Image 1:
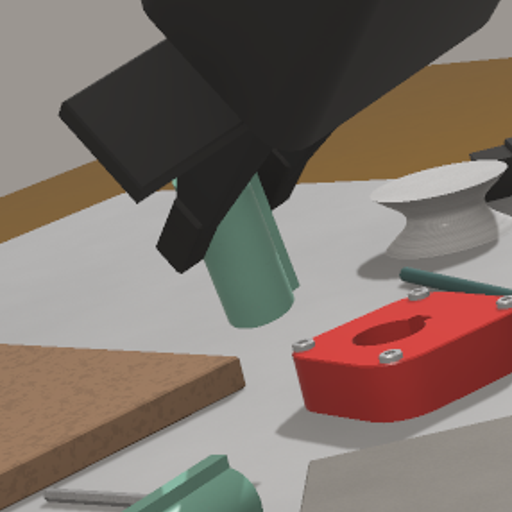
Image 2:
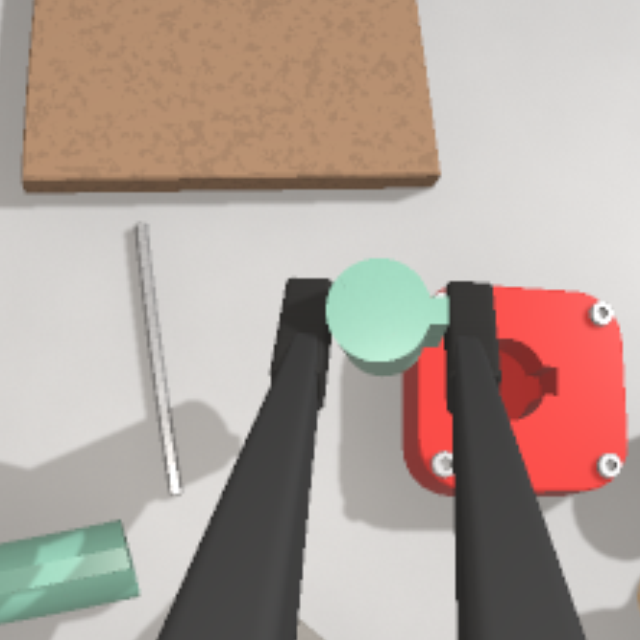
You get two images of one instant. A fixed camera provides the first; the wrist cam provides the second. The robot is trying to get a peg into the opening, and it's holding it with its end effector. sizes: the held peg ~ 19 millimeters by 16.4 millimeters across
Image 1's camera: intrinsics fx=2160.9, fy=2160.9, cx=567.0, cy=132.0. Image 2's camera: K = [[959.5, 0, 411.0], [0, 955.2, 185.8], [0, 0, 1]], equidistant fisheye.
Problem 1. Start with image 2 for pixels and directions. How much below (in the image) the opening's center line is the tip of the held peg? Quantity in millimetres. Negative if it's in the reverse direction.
-3.9

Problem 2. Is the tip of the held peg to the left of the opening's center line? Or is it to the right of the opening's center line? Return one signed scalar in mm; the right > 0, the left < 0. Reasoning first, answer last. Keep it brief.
Tip at (383, 334), opening at (506, 379)
Gap along the axis ≈ 17.1 mm
Pushed straight in, it lands at (366, 354)
Its miss has a component of 140.9 px to the left
Scale that way ≈ 4.52 px/mm
Offset = 140.9 / 4.52 = 31.2 mm
Answer: -31.2

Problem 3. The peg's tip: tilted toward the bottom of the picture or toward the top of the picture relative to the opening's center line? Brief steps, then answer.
Tip at (383, 334)
30 mm back along its center line: (379, 316)
If it were straight, that would be at (421, 291)
The difference has a component of 26.2 px toward the bottom of the picture
At about 5.81 px/mm, that's 26.2 / 5.81 = 4.5 mm
Its tail end leans asin(4.5 / 30) = 9° that way, so its tip points toward the top of the picture
Answer: up

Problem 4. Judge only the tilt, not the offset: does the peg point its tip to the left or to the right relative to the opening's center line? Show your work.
Tip at (383, 334)
30 mm back along its center line: (379, 316)
If it were straight, that would be at (421, 291)
The difference has a component of 40.3 px to the left
At about 5.95 px/mm, that's 40.3 / 5.95 = 6.8 mm
Its tail end leans asin(6.8 / 30) = 13° that way, so its tip points to the right
Answer: right
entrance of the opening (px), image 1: (388, 332)
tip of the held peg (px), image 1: (261, 308)
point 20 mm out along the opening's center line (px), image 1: (369, 255)
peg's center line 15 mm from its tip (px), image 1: (240, 255)
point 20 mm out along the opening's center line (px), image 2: (539, 358)
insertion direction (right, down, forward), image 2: [-0.24, 0.39, 0.89]
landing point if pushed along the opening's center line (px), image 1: (278, 376)

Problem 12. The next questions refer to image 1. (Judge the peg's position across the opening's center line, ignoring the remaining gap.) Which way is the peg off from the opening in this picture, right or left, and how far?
Left, 28.1 mm

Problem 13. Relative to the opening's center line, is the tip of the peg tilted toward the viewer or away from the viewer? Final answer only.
away

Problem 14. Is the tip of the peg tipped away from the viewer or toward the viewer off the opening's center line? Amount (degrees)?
15° away

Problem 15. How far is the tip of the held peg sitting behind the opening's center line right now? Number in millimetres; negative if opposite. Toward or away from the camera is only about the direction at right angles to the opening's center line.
-13.9

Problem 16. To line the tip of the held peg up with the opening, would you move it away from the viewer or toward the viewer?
away
